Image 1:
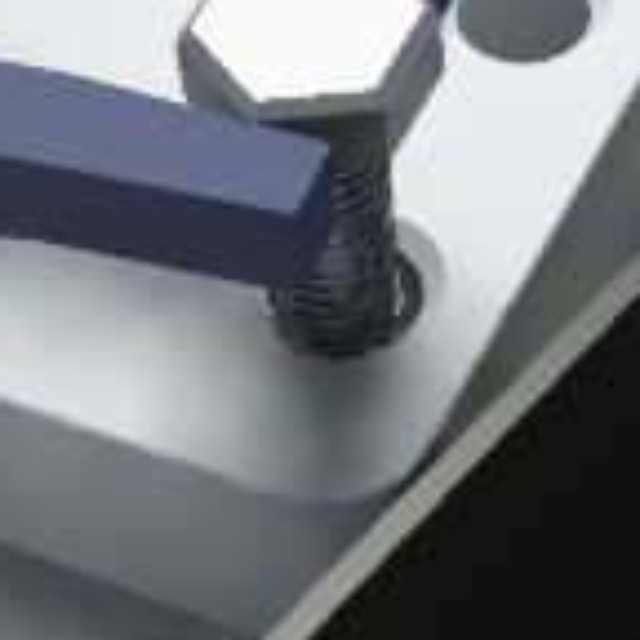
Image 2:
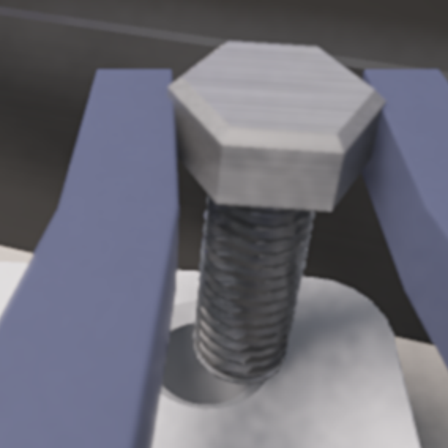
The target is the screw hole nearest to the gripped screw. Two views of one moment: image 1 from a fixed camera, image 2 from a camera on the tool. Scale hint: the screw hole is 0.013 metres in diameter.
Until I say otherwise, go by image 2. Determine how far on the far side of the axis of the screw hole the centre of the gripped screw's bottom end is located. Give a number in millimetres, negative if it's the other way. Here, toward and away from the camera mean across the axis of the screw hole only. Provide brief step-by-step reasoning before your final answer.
Image 2: leading end at (239, 348), screw hole at (204, 351)
Image 1: leading end at (335, 313), screw hole at (351, 279)
Let g be the gap along the axis, d the offset away from image 2's camera, and s the offset to the right in image 2
s ≈ 4.3 mm
In image 2 it looks 0.7 mm out along the axis: 0.64 g + 0.77 d - 0.03 s = 0.7
In image 1 it looks -2.9 mm out along the axis: 0.64 g - 0.41 d - 0.65 s = -2.9
Solving: g = 0.3 mm, d = 0.8 mm
=> 0.8
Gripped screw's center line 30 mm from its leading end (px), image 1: (314, 91)
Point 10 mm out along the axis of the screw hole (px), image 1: (346, 206)
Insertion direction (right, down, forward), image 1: [0.01, 0.61, 0.79]
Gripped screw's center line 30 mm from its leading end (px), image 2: (267, 157)
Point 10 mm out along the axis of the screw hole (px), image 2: (207, 295)
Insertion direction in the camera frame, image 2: [0.00, 0.82, 0.57]
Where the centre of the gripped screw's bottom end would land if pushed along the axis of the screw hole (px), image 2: (238, 349)
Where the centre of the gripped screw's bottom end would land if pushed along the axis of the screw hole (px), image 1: (335, 315)
